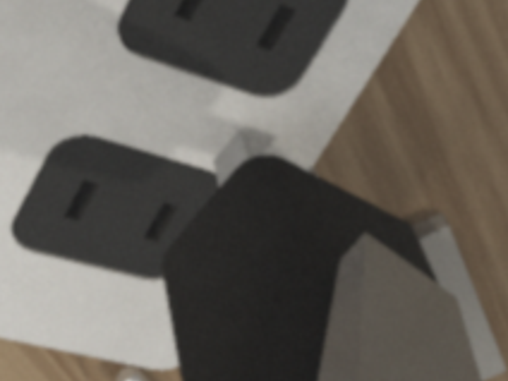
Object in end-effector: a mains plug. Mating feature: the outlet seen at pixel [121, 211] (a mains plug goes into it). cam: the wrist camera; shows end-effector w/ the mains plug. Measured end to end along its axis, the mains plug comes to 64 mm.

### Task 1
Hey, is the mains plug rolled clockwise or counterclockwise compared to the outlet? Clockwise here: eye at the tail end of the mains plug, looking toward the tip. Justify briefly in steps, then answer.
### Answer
Across its tip, its midline runs from (251, 178) to (277, 148)
Matched to the outlet, that would run from (254, 180) to (275, 146)
So it's rolled about 9° clockwise
Answer: Clockwise
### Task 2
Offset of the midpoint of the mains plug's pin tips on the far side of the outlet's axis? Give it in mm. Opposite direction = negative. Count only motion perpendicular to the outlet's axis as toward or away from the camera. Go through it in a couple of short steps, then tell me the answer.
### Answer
Tip at (264, 163), outlet at (121, 211)
Gap along the axis ≈ 5.1 mm
Pushed straight in, it lands at (258, 142)
Its miss has a component of 36.6 px toward the camera
Scale that way ≈ 5.27 px/mm
Offset = 36.6 / 5.27 = 6.9 mm
Answer: -6.9
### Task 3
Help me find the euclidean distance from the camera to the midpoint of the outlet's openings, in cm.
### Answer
18.5 cm
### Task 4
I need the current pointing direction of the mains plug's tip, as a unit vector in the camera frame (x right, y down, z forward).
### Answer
[-0.26, -0.55, 0.79]
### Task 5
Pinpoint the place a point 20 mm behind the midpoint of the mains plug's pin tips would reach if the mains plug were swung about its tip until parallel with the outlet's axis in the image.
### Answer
(292, 254)
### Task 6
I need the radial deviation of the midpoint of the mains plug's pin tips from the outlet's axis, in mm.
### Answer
22.8 mm
